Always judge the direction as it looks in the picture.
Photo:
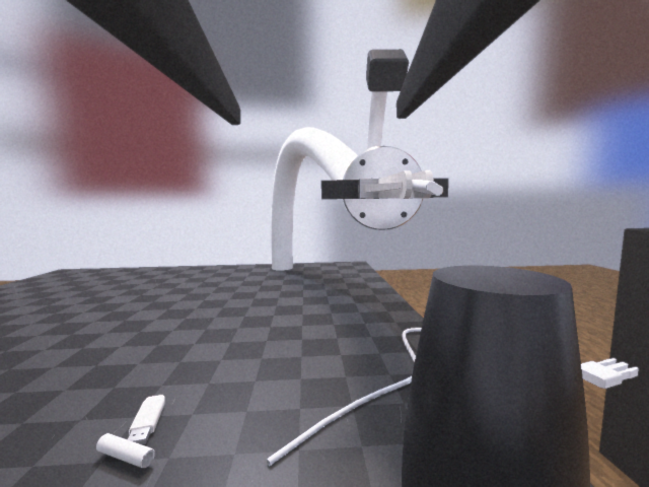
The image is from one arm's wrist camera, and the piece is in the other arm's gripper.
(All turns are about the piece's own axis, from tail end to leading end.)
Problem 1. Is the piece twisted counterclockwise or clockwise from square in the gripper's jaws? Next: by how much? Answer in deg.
31 deg clockwise
